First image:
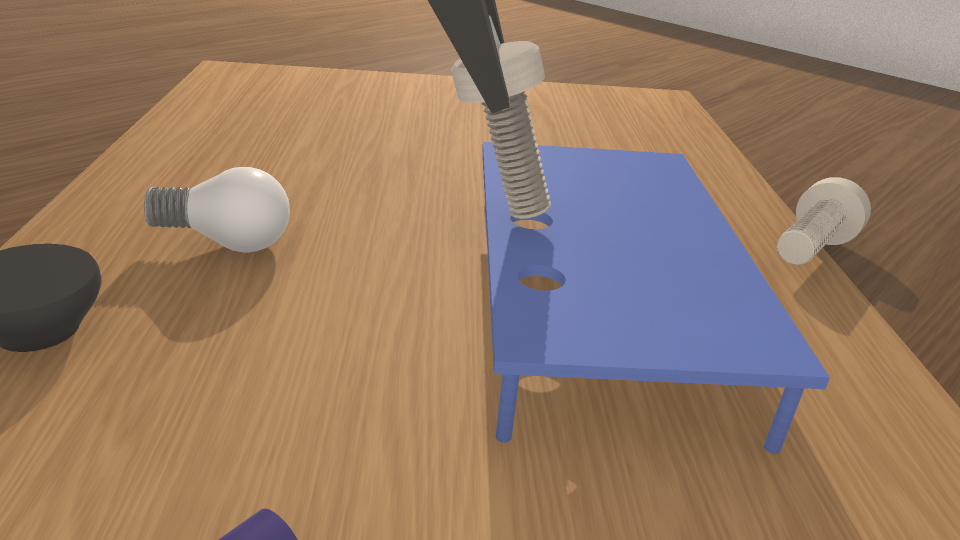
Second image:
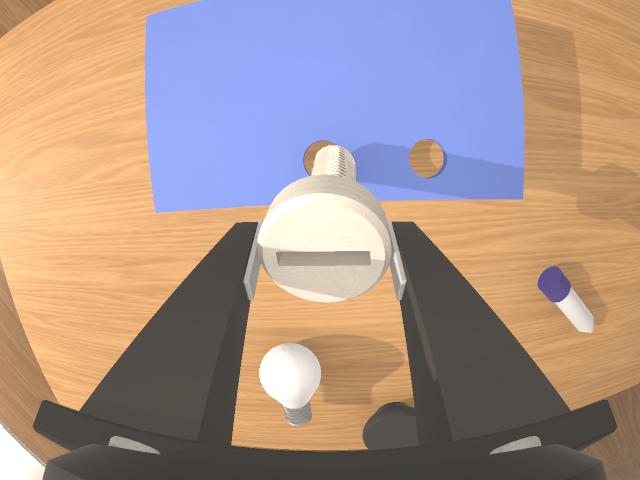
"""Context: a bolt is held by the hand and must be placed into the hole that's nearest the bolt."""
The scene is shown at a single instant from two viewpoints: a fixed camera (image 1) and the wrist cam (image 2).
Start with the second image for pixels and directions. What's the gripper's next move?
Swing the bolt's back end 18° up in the image, pivoting on its tip. Shift the bolt 4 mm left and 1 mm up in the image. Then guide it straight in.
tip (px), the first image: [530, 209]
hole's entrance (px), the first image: [531, 219]
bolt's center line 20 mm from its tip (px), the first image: [518, 159]
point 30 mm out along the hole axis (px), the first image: [540, 144]
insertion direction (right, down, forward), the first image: [-0.07, 0.85, 0.52]
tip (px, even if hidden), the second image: [334, 164]
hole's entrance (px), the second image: [323, 160]
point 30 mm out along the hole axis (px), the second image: [319, 163]
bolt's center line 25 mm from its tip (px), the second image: [330, 192]
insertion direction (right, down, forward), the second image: [0.05, -0.27, 0.96]
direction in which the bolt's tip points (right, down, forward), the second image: [0.08, -0.56, 0.82]
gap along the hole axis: 6 mm
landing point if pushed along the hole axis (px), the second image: [334, 163]
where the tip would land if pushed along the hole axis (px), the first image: [528, 224]
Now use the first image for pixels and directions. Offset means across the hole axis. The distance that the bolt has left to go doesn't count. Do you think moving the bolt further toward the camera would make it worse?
Yes
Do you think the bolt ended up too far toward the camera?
Yes
